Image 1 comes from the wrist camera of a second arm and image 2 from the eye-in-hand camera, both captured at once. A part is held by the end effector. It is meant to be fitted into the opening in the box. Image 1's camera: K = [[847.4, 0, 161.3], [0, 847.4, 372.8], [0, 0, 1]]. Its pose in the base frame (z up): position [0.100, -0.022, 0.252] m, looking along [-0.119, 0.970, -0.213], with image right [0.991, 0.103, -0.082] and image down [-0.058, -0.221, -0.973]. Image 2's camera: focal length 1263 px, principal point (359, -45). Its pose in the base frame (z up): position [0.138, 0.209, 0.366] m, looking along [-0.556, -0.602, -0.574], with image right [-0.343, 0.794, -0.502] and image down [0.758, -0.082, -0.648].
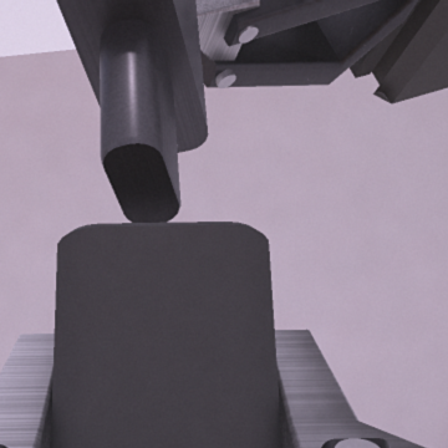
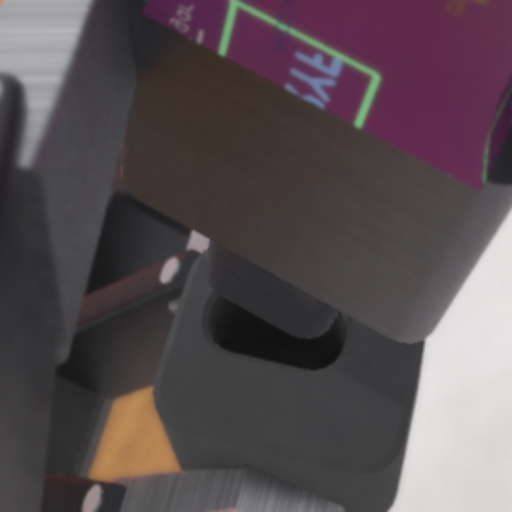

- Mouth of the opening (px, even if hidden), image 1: (142, 271)
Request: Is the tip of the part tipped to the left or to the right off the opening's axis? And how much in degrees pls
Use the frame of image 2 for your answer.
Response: Left, 9°
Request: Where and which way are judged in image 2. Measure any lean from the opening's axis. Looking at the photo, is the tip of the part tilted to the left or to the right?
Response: To the left.
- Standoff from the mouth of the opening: 13.3 mm
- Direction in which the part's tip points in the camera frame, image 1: [0.04, 0.87, -0.49]
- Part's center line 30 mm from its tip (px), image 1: (136, 42)
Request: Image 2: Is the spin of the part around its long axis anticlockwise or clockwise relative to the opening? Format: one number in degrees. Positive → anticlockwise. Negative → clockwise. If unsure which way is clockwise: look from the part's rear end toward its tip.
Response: -13
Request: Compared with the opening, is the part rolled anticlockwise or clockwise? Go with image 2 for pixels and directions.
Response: Clockwise
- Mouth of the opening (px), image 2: (277, 324)
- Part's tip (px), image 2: (271, 287)
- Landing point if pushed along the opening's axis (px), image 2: (276, 324)
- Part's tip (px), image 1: (142, 187)
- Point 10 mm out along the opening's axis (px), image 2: (273, 296)
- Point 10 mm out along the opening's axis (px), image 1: (142, 207)
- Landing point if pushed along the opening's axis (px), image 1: (143, 271)
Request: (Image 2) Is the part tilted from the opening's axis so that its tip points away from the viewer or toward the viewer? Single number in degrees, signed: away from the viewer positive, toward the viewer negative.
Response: 2
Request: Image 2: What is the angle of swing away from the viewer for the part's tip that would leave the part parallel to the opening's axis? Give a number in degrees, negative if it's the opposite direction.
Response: -2
